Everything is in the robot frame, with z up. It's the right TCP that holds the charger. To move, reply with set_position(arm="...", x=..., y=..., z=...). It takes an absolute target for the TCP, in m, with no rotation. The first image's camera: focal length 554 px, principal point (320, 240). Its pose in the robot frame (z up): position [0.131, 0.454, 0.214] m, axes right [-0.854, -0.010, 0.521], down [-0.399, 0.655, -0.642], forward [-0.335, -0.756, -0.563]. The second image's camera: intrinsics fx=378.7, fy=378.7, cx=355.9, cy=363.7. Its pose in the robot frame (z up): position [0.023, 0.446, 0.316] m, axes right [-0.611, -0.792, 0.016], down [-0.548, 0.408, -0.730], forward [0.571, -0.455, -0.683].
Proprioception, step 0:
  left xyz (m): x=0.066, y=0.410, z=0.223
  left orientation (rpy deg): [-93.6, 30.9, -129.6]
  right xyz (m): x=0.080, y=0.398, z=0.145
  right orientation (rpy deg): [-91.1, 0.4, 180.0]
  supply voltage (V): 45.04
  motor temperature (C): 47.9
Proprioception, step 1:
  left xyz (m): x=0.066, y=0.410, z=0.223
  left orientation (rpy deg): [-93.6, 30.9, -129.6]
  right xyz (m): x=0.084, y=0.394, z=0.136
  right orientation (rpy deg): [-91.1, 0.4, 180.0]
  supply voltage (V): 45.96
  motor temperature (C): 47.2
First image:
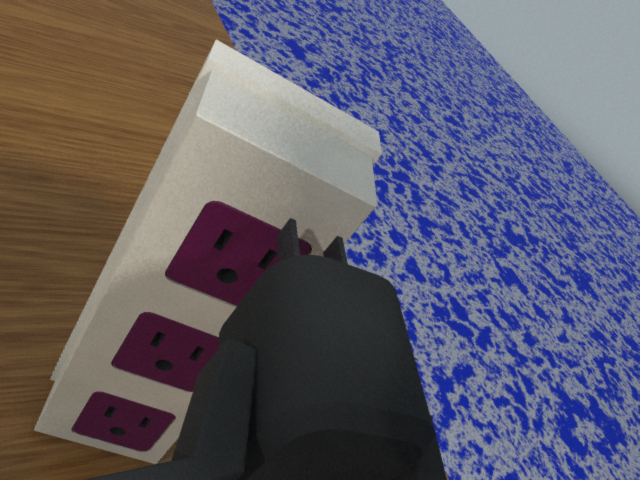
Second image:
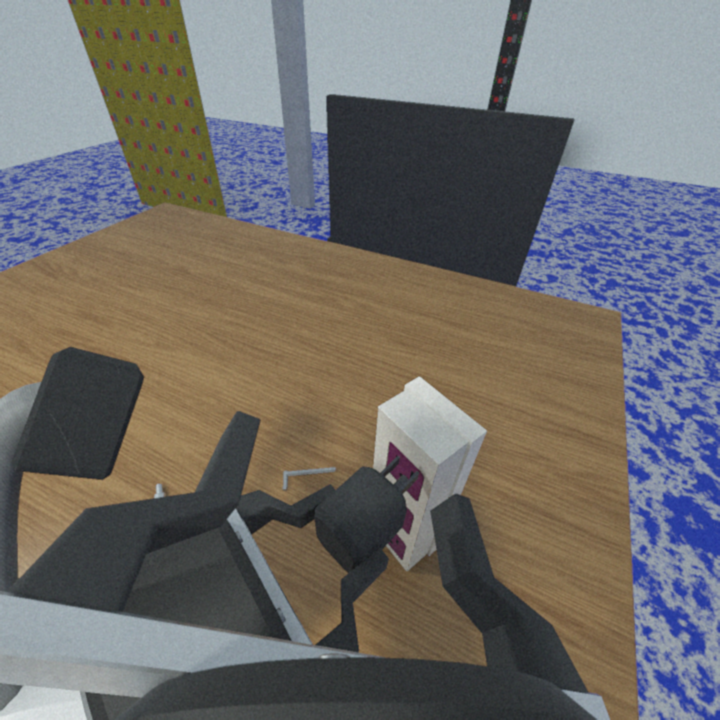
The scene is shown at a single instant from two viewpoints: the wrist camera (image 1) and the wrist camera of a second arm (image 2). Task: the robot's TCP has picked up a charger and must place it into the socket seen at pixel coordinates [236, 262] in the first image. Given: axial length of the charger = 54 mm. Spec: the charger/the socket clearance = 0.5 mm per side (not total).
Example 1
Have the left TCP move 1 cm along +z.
set_position(arm="left", x=0.066, y=0.410, z=0.233)
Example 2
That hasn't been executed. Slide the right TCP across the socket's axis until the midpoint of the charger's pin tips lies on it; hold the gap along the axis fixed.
set_position(arm="right", x=0.092, y=0.394, z=0.117)
